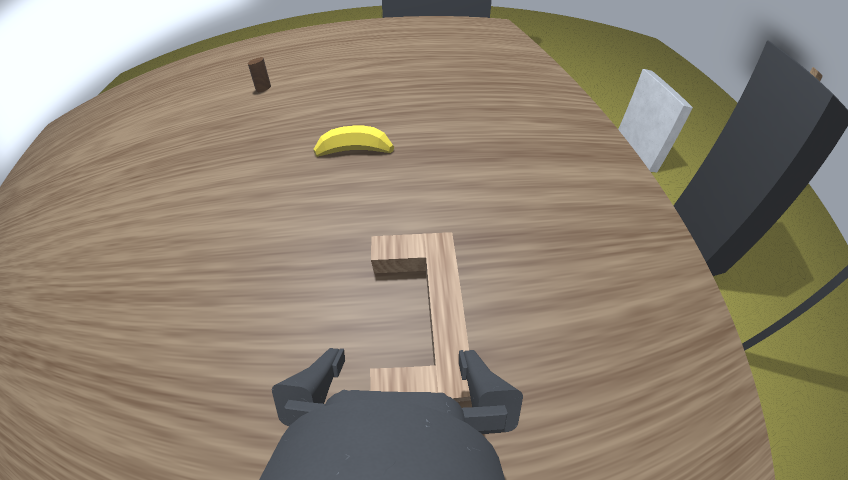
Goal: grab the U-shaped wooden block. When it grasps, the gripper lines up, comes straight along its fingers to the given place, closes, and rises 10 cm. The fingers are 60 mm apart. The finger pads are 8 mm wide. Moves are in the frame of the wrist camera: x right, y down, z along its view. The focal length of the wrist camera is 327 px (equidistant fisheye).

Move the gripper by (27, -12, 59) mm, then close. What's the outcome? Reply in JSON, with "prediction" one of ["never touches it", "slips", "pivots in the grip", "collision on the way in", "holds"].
{"prediction": "holds"}

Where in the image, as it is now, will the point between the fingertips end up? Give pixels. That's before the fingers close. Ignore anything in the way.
(445, 310)

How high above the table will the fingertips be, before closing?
12 mm
